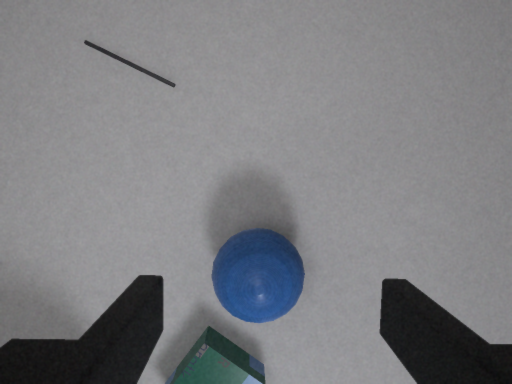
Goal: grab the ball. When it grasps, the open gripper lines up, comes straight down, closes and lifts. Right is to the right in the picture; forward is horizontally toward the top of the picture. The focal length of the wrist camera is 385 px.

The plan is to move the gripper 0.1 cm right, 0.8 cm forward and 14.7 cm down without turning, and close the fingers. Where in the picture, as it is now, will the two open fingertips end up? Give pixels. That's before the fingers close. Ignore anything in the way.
(207, 220) and (315, 222)

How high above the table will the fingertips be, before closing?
3.8 cm

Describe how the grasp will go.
A finger catches its edge, and pushes it aside.

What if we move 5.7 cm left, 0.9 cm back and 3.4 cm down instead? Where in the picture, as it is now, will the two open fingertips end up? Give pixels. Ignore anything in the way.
(56, 296) and (234, 299)

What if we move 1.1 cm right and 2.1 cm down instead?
(200, 285) and (389, 288)

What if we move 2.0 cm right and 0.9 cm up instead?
(215, 313) and (445, 316)

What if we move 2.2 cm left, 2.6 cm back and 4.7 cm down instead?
(141, 318) and (304, 320)

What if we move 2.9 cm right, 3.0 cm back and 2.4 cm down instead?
(242, 348) and (424, 350)

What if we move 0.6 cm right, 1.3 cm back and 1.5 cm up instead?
(172, 357) and (410, 359)

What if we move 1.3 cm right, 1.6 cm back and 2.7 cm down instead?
(207, 315) and (388, 317)
